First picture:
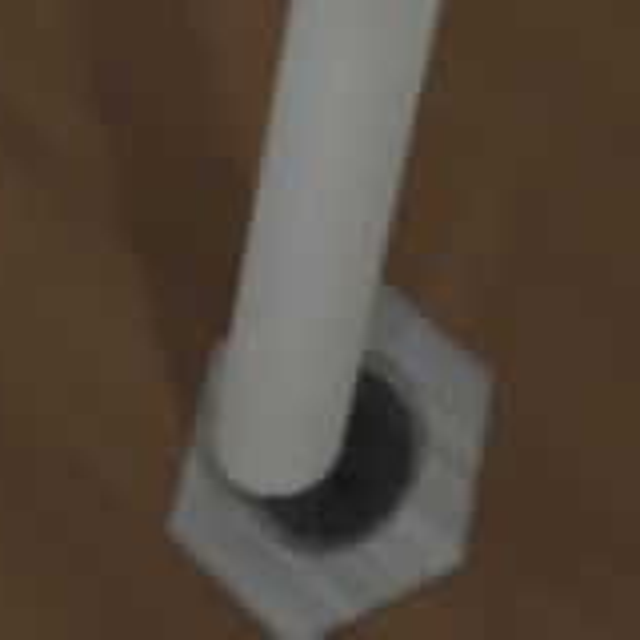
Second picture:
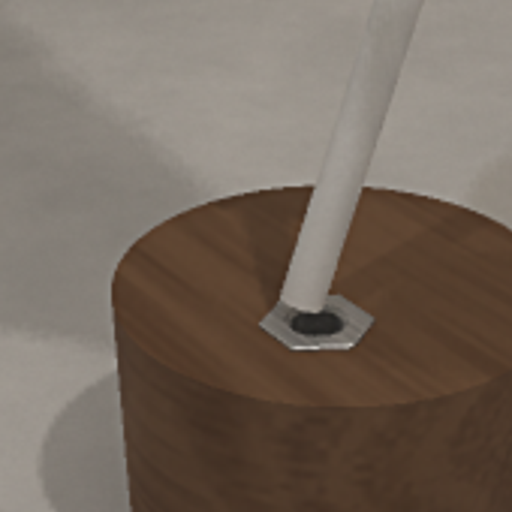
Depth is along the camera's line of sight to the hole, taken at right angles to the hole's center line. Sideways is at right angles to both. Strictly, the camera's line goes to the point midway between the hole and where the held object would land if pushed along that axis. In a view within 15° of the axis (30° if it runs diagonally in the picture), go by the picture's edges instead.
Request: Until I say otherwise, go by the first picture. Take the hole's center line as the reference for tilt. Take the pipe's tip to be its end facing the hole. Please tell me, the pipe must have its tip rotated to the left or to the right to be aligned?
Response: To the right.
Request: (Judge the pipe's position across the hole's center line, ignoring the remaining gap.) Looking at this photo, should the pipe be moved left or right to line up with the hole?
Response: It should be moved right.
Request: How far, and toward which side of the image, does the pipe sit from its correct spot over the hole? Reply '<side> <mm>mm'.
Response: left 3mm
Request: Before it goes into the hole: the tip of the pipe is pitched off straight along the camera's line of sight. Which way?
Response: Toward the lens
